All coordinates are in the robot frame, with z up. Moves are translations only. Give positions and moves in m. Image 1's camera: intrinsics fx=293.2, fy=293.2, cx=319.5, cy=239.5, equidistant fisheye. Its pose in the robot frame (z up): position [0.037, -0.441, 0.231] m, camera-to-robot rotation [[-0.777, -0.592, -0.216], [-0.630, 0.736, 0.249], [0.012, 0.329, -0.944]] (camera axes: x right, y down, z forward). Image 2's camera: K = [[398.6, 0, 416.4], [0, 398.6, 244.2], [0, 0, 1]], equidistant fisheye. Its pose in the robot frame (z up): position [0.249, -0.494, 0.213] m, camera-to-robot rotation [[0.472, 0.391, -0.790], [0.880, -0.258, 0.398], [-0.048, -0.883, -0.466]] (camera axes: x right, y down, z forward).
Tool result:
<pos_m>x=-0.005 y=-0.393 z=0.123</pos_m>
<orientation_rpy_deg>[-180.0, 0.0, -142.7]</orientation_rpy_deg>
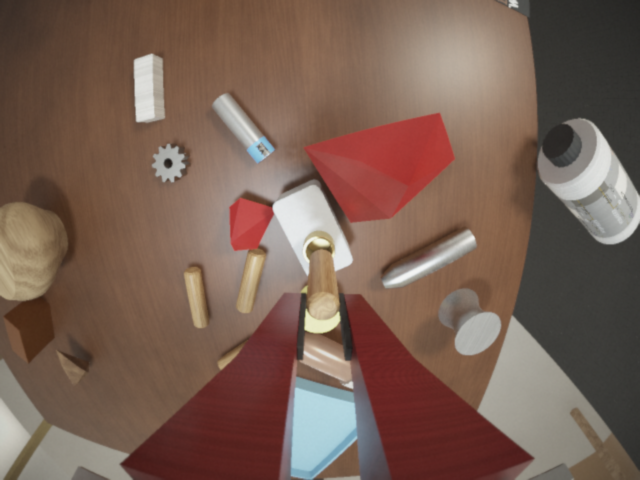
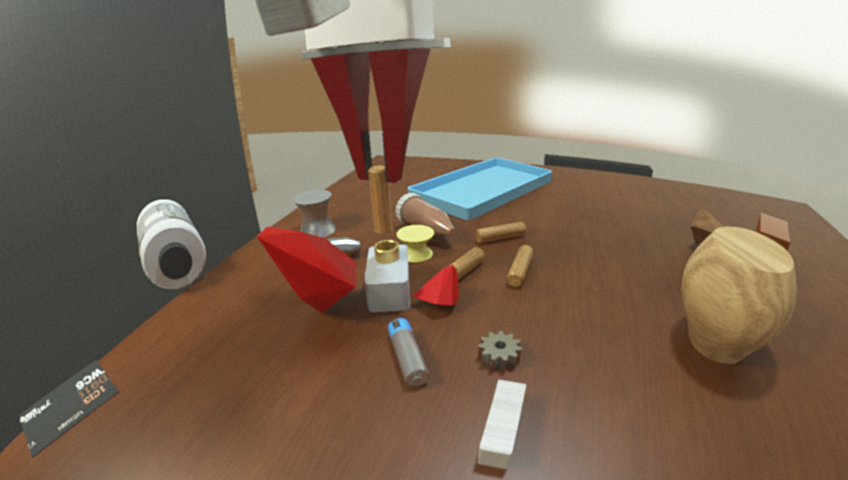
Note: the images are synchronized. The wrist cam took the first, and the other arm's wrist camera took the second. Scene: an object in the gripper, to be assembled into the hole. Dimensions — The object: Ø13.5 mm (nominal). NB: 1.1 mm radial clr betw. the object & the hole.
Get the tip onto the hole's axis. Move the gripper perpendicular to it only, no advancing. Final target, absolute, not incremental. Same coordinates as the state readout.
x=-0.004 y=-0.393 z=0.123

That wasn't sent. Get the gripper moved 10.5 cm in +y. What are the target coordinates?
x=-0.005 y=-0.288 z=0.123
